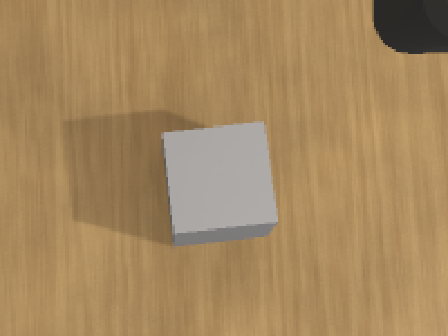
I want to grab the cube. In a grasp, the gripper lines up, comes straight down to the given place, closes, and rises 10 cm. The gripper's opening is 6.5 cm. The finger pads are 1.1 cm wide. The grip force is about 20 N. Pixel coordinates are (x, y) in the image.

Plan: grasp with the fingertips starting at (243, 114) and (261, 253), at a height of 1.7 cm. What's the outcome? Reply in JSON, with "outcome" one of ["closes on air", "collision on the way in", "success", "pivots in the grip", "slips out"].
{"outcome": "success"}
